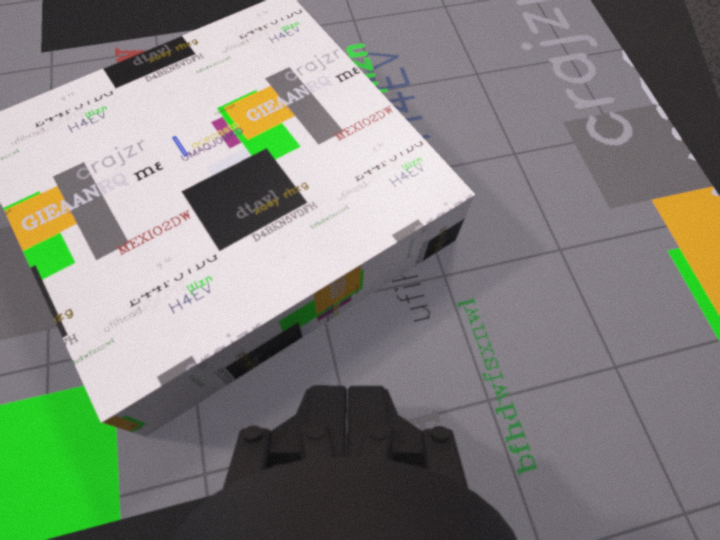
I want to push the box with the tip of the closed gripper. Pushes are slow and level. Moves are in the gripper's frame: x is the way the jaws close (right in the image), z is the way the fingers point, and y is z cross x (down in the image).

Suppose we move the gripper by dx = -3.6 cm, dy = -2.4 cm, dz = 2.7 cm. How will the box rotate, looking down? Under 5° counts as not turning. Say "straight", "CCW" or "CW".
CW

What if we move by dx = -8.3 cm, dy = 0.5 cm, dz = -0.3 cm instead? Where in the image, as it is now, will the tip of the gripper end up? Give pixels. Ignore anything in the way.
(56, 440)

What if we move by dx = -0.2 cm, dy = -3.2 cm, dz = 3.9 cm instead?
(342, 265)
